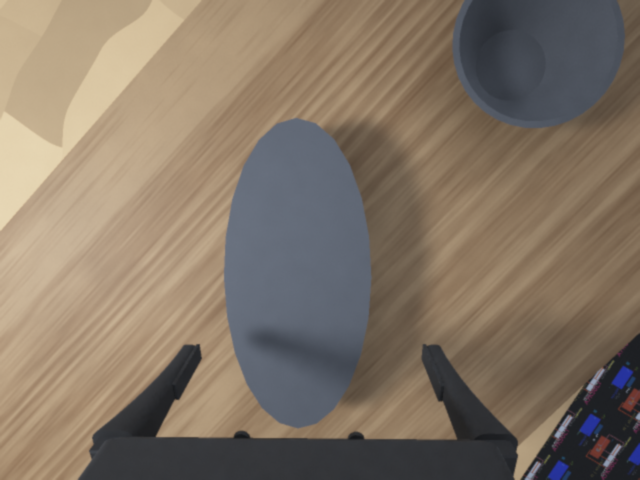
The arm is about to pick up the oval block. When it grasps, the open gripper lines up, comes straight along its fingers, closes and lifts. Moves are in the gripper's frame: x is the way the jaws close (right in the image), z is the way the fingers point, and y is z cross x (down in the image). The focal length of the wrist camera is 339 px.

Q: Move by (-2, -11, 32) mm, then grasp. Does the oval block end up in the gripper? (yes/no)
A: yes
